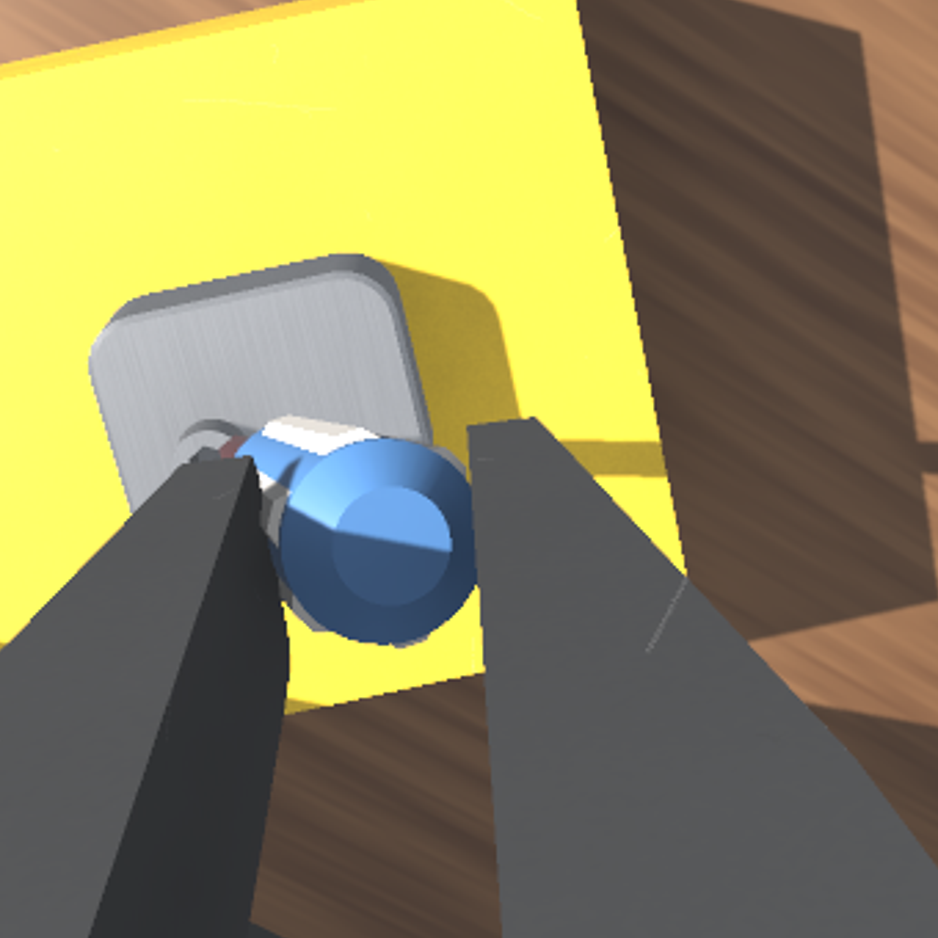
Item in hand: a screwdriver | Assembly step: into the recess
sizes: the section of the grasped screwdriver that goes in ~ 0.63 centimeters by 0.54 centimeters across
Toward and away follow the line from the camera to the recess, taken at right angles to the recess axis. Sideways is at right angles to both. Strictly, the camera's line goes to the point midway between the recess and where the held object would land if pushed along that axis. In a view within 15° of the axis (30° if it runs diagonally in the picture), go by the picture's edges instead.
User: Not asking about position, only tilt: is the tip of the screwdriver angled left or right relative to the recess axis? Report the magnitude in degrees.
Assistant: left, 4°
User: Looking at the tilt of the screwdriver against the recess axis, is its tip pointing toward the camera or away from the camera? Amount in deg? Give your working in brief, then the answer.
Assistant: Tip at [238, 455]
50 mm back along its center line: [265, 470]
If it were straight, that would be at [196, 579]
The difference has a component of 117.8 px toward the camera
At about 7.63 px/mm, that's 117.8 / 7.63 = 15.4 mm
Its back end leans asin(15.4 / 50) = 18° that way, so its tip points away from the camera
Final answer: away, 18°
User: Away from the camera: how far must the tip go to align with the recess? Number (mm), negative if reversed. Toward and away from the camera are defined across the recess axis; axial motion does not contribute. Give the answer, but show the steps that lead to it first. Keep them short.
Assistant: Tip at [238, 455], recess at [209, 465]
Gap along the axis ≈ 7.0 mm
Pushed straight in, it lands at [243, 441]
Its miss has a component of 34.5 px toward the camera
Scale that way ≈ 6.13 px/mm
Offset = 34.5 / 6.13 = 5.6 mm
Final answer: 5.6
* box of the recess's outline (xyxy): [188, 446, 230, 485]
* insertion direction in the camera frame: [-0.07, -0.32, 0.94]
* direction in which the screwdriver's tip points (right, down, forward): [-0.25, -0.05, 0.97]
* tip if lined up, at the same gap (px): [203, 480]
